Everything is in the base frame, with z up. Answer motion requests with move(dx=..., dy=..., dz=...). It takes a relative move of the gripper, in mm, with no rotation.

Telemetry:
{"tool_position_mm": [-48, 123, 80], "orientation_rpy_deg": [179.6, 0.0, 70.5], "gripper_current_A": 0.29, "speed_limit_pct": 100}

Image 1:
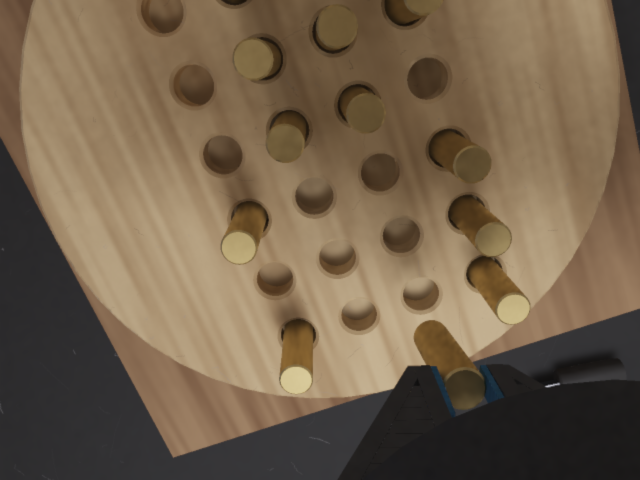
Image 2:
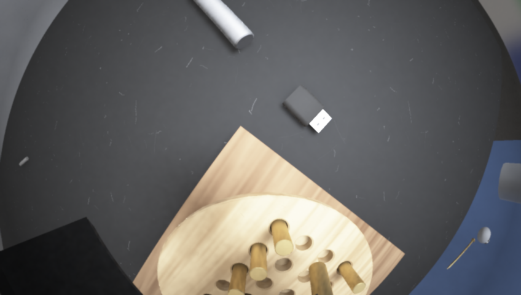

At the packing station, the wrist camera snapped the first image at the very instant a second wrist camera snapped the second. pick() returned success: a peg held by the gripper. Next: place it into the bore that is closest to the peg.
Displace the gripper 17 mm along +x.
move(dx=17, dy=0, dz=0)
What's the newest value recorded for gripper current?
0.29 A
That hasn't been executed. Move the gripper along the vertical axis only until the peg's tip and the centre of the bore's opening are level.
move(dx=0, dy=0, dz=-23)
